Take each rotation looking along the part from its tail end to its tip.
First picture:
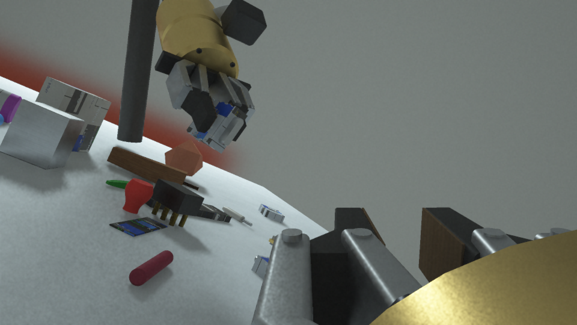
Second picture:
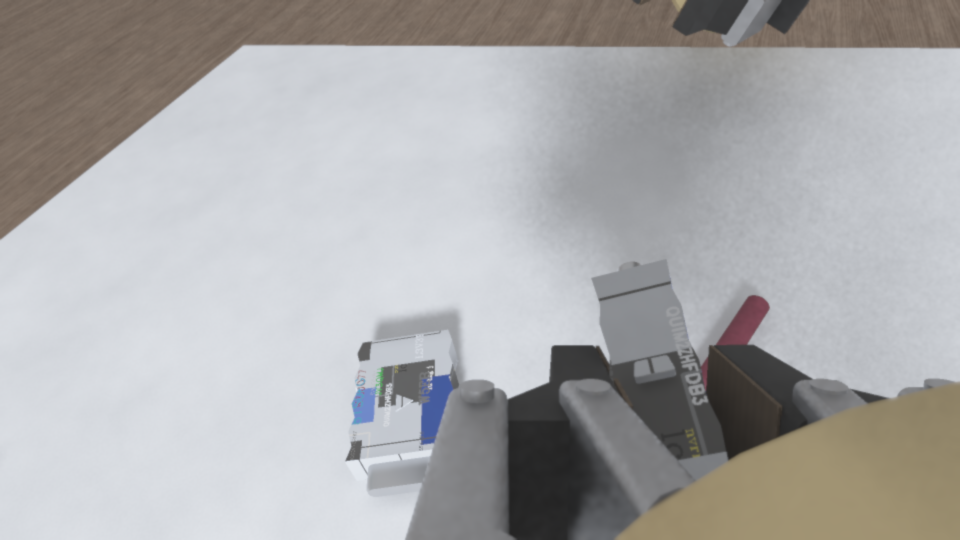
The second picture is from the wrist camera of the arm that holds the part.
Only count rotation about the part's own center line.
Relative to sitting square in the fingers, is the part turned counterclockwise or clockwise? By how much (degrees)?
Counterclockwise, 19 degrees
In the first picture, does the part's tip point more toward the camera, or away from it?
Toward
